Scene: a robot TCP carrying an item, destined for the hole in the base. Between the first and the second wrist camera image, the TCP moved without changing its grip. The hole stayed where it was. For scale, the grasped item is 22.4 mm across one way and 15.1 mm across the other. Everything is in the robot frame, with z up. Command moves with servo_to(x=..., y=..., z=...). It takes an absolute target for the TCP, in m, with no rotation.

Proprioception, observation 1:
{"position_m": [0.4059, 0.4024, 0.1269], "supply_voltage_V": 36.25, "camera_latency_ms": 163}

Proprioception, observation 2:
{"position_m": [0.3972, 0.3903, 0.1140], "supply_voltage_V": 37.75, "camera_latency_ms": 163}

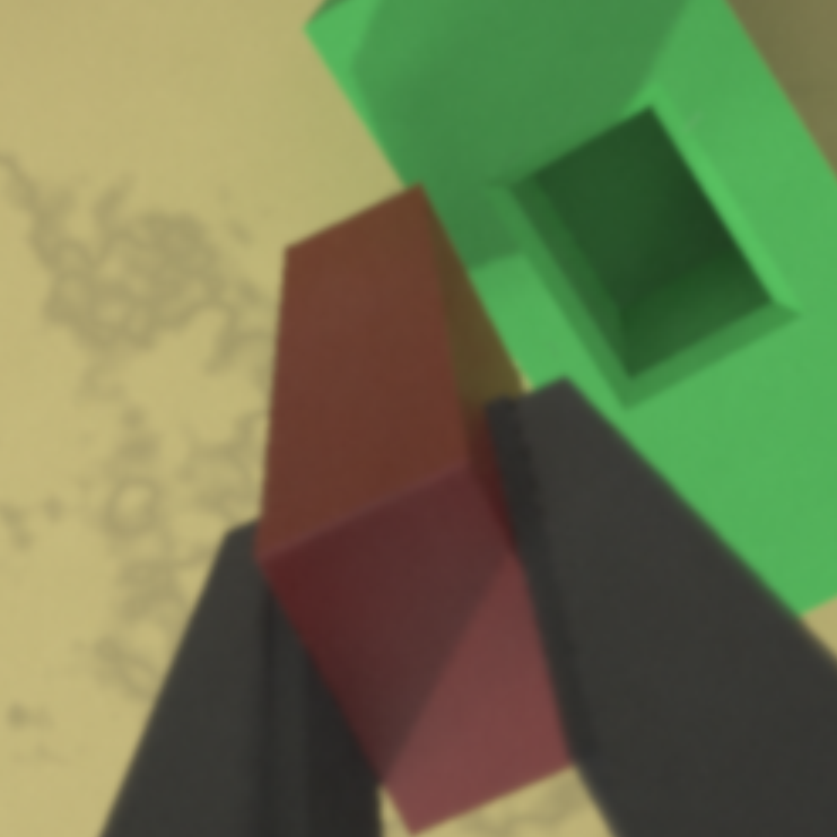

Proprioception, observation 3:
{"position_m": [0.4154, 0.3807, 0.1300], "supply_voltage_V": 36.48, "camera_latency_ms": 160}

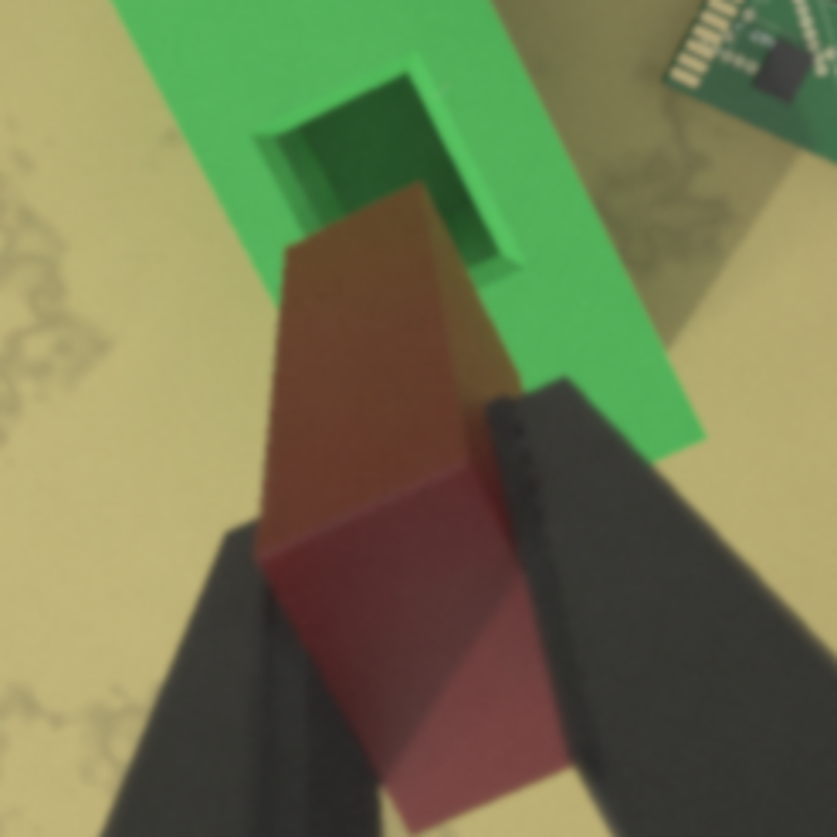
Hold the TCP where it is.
servo_to(x=0.4154, y=0.3807, z=0.1300)
